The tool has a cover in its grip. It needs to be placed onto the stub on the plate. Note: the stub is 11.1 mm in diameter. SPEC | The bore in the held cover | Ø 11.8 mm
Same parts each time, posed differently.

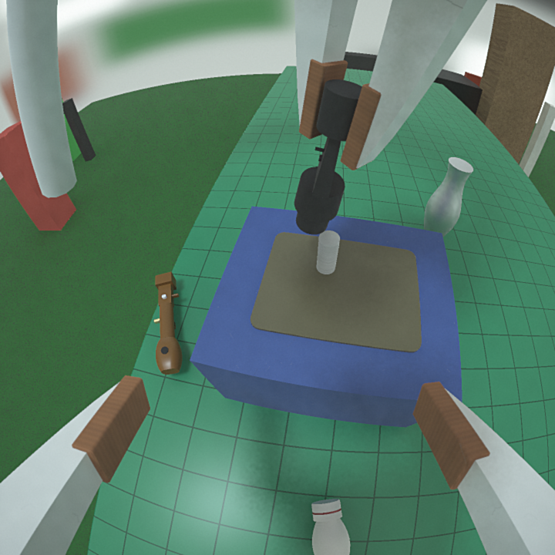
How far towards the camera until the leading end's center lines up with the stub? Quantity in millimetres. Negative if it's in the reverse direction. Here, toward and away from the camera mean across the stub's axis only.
8.5
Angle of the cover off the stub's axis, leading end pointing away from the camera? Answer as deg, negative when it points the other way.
7
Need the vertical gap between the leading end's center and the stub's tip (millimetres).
2.2 mm

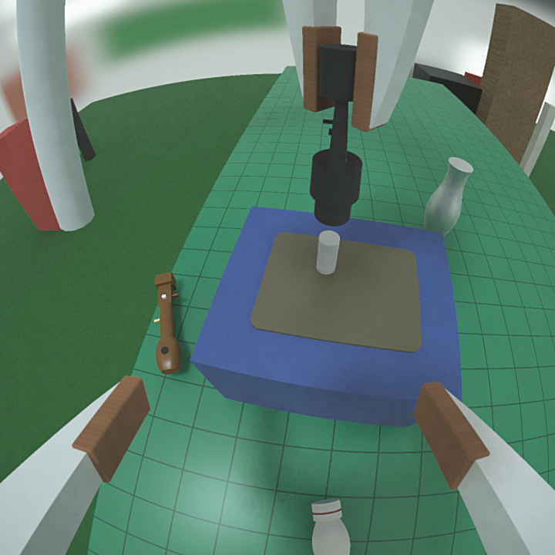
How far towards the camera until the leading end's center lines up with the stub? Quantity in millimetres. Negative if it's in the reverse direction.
0.0
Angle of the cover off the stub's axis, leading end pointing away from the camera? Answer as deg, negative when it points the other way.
0
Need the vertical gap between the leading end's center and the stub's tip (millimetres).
16.2 mm

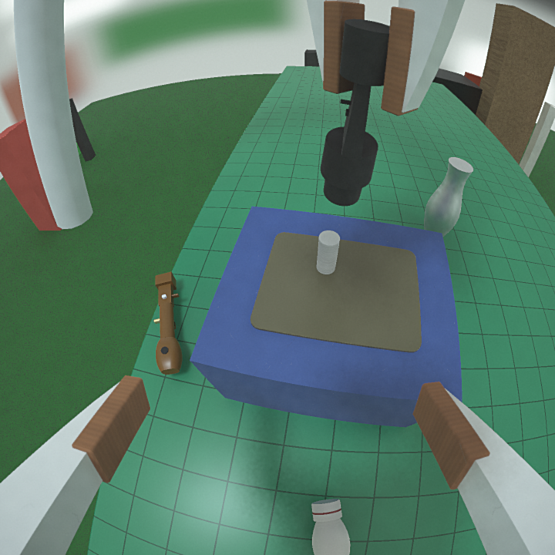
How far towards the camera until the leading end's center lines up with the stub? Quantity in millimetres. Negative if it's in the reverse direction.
4.4
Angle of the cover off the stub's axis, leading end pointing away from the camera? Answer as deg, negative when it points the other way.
10
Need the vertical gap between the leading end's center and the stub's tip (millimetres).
26.8 mm

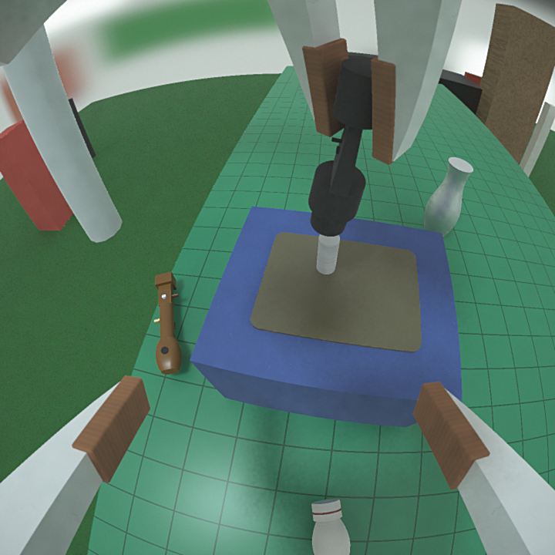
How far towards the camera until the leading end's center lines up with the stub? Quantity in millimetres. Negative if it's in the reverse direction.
-2.9
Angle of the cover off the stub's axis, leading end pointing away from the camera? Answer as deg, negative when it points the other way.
8
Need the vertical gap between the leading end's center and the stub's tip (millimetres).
13.3 mm

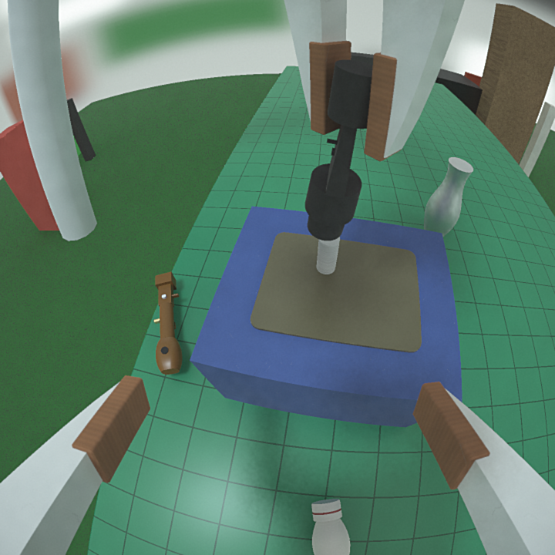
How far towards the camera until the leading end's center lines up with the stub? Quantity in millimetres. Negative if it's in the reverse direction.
-5.0
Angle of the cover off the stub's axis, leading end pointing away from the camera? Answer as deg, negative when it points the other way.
5
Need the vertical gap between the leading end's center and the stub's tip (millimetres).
12.0 mm

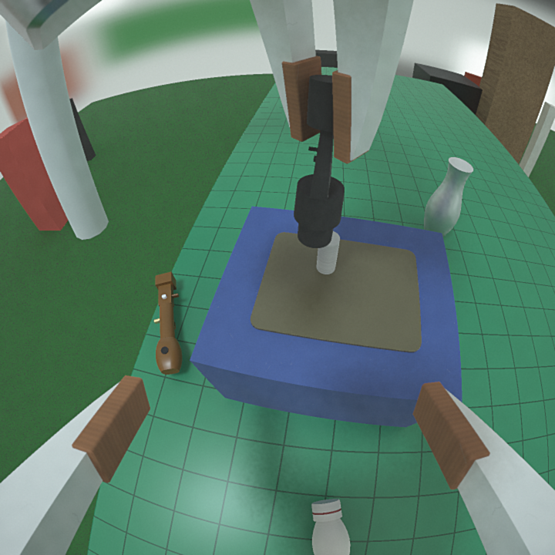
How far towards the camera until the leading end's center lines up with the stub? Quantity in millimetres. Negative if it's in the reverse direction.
-3.8
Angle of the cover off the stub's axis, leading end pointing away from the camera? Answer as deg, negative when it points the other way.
-4
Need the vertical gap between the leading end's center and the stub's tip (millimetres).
3.6 mm
